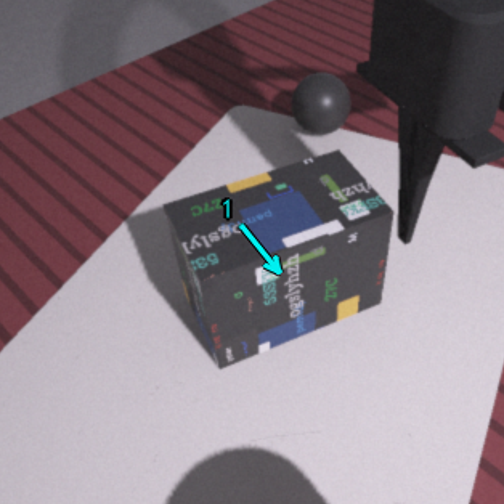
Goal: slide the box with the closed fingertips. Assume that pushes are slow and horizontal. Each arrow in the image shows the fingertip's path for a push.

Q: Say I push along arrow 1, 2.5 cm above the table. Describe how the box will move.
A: It slides along with almost no turn.
